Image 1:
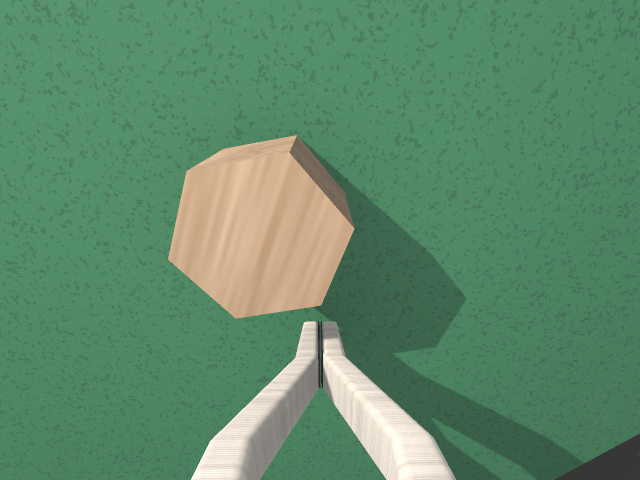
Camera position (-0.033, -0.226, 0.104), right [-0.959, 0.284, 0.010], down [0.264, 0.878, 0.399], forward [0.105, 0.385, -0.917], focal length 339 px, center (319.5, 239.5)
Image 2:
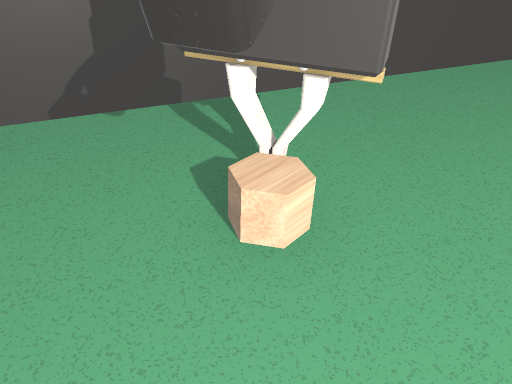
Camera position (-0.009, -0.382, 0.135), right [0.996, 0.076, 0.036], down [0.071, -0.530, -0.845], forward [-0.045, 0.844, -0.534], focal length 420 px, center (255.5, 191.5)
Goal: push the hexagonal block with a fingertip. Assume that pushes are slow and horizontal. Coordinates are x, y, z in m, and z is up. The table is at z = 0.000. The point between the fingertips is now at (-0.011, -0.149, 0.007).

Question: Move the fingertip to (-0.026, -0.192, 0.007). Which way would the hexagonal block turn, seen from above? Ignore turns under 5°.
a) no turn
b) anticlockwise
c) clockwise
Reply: b

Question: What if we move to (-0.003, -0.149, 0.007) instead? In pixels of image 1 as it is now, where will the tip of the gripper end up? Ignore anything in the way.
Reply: (298, 343)

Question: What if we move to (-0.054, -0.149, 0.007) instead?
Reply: (438, 309)
